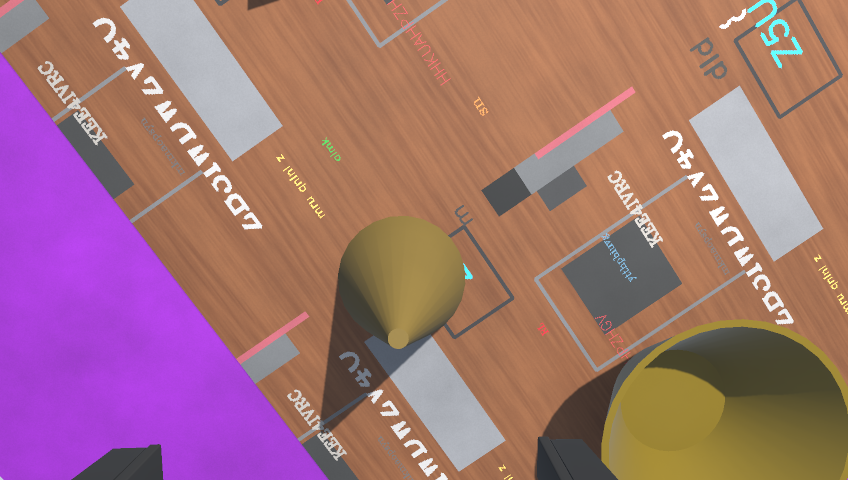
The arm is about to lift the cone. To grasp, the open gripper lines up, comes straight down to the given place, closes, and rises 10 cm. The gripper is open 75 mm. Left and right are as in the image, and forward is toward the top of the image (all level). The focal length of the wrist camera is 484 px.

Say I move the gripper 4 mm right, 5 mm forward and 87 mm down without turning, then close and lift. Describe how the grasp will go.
It's held firmly, and lifts cleanly.

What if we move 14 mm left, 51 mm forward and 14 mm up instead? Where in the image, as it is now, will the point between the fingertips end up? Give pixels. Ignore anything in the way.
[249, 211]

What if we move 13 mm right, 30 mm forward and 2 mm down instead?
[414, 311]

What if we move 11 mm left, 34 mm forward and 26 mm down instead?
[318, 271]

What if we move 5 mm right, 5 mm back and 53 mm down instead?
[387, 380]

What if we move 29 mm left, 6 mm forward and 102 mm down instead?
[309, 307]

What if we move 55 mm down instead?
[372, 362]
